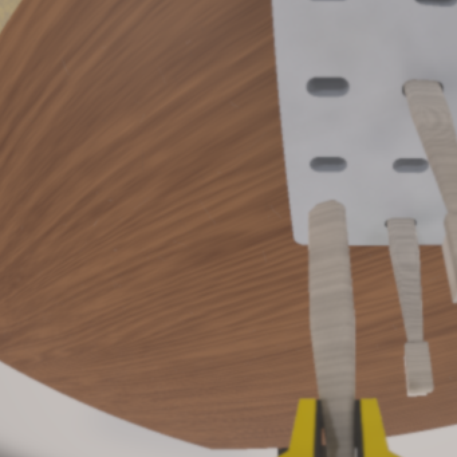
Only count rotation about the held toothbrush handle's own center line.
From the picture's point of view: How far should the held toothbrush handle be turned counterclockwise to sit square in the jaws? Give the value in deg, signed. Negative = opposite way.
-21

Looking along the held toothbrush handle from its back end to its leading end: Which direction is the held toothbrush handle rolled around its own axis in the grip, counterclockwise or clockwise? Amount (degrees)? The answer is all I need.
21° counterclockwise

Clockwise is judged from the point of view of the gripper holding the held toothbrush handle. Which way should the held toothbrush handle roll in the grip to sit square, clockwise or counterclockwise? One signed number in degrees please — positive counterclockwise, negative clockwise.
-21

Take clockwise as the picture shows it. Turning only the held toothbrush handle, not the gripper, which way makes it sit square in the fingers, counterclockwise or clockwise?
clockwise
